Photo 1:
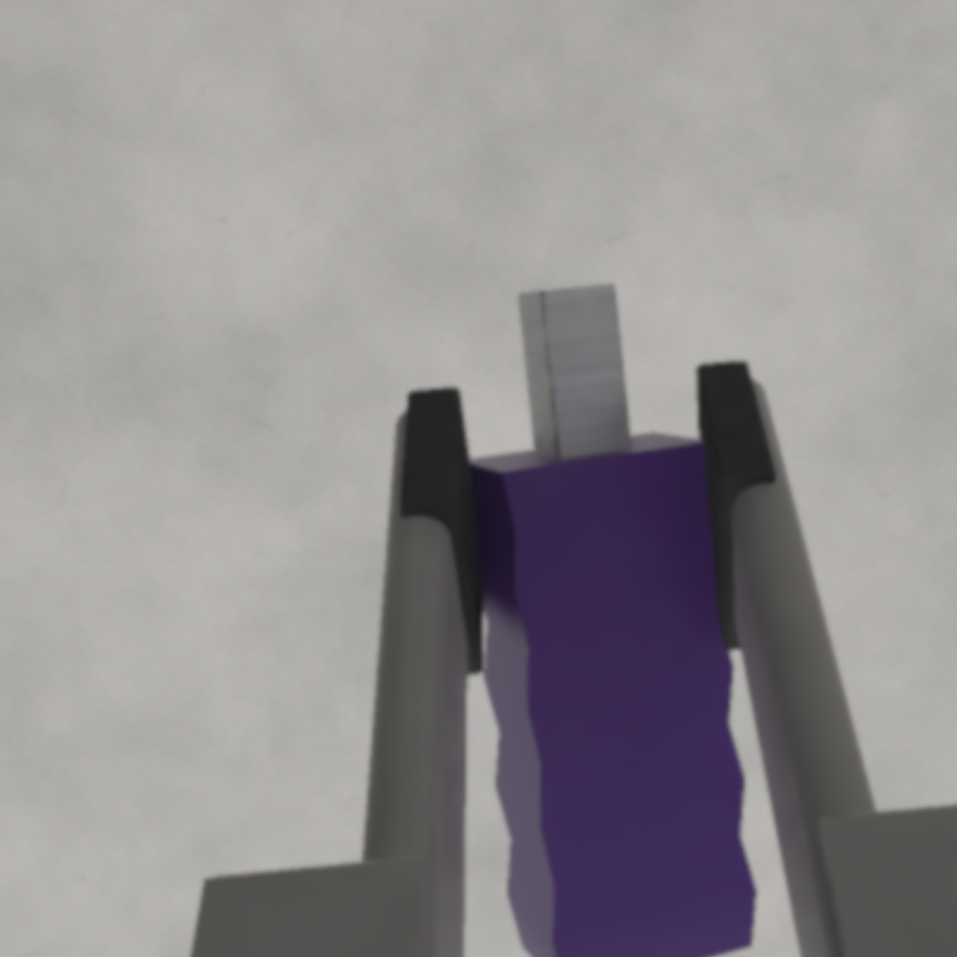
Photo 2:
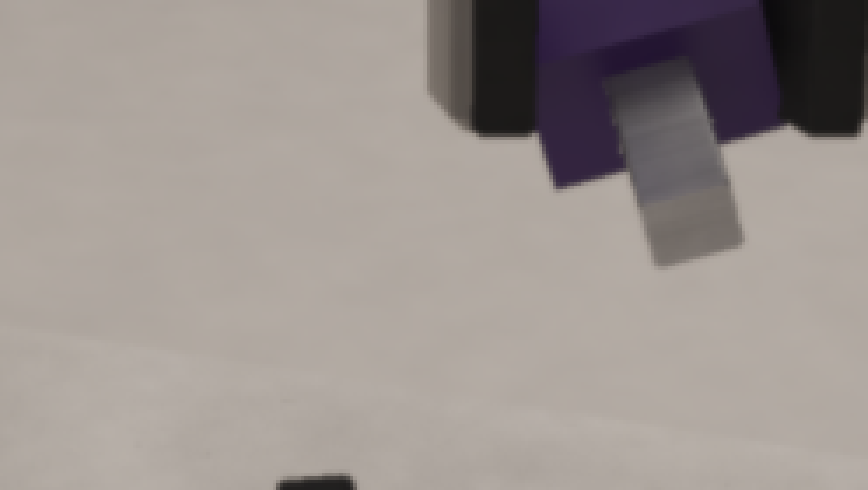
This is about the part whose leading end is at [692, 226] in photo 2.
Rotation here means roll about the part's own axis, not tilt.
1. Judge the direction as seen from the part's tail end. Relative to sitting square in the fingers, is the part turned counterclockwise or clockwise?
Clockwise
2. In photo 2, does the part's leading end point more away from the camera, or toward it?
Toward
